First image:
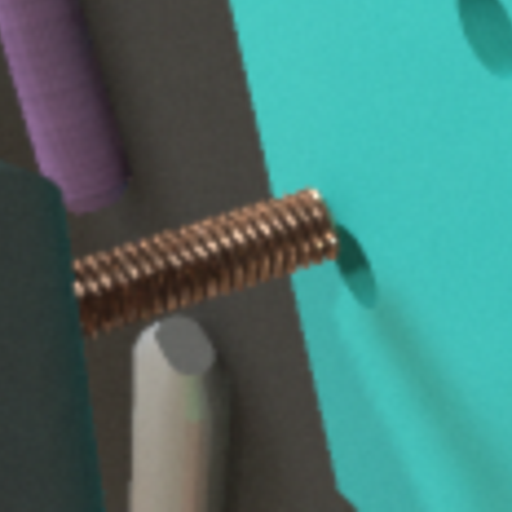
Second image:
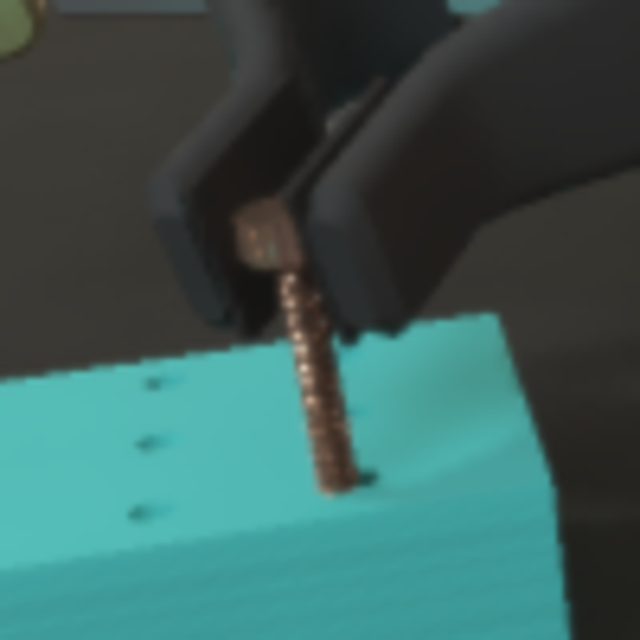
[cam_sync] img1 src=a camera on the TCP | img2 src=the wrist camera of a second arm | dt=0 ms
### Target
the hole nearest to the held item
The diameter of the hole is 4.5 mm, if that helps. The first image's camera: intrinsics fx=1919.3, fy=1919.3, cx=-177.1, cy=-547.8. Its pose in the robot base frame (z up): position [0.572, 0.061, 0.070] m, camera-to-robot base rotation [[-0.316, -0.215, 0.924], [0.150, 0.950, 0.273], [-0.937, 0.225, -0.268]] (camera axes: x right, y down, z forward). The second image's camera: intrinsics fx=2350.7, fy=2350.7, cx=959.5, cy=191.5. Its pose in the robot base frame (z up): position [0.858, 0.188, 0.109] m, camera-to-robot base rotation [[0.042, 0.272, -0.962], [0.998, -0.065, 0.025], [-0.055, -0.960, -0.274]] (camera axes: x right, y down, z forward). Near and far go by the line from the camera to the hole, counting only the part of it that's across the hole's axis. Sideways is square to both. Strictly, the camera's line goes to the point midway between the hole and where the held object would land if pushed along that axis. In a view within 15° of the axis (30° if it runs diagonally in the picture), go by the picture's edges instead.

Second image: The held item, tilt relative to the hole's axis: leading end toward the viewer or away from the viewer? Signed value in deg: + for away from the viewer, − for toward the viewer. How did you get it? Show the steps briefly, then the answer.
If it were straight, the held item would be seen about 69° from end-on
It's seen about 67° from end-on
Its rear end leans 69 - 67 = 2° toward the viewer, so its leading end points away from the viewer
Answer: 2
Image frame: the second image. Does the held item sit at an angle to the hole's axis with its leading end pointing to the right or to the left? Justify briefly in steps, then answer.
Leading end at (339, 488)
20 mm back along its center line: (302, 288)
If it were straight, that would be at (311, 284)
The difference has a component of 8.5 px to the left
At about 11.43 px/mm, that's 8.5 / 11.43 = 0.7 mm
Its rear end leans asin(0.7 / 20) = 2° that way, so its leading end points to the right
Answer: Right
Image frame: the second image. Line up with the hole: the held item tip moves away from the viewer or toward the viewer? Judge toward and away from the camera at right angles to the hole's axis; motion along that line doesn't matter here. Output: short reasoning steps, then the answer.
The second image: leading end at (339, 488), hole at (357, 479)
The first image: leading end at (322, 222), hole at (353, 265)
Let g be the gap along the axis, d the offset away from the second image's camera, and s the offset to the right in the second image
s ≈ -1.7 mm
In the second image it looks -0.5 mm out along the axis: 0.93 g + 0.36 d = -0.5
In the first image it looks 0.6 mm out along the axis: 0.92 g - 0.34 d + 0.19 s = 0.6
Solving: g = 0.3 mm, d = -2.0 mm
Answer: Away
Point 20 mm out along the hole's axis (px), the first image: (19, 396)
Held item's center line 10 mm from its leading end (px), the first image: (158, 275)
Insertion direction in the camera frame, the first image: [0.94, -0.22, 0.27]
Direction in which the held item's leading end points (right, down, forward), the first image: [0.95, -0.19, 0.24]
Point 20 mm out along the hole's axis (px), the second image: (330, 277)
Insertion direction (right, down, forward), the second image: [0.06, 0.96, 0.27]
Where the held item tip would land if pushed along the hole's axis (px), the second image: (339, 490)
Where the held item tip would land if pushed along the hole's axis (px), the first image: (326, 221)
